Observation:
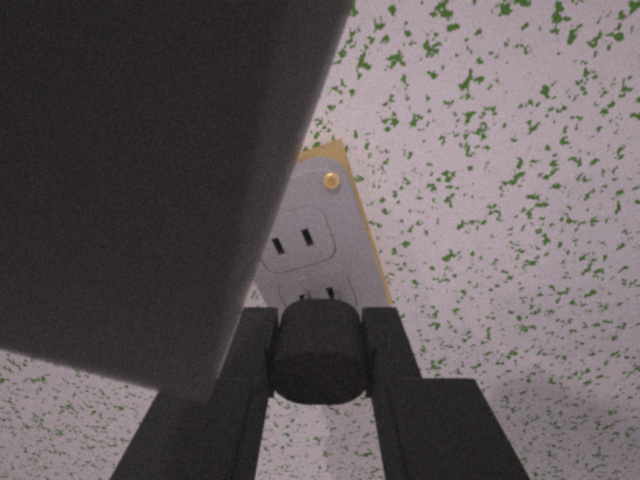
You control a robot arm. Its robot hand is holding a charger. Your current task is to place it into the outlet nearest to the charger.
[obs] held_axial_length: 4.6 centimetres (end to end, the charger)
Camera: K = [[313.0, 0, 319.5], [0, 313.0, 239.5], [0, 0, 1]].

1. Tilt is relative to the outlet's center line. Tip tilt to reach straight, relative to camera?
4° toward the camera.
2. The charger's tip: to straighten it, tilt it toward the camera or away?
Toward, by 4°.
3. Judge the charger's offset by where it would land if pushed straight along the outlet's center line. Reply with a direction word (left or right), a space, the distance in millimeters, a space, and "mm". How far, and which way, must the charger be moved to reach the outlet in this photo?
left 1.3 mm
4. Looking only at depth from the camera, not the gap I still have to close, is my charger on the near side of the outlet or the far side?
It's on the near side.
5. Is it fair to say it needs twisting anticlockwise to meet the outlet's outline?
Yes
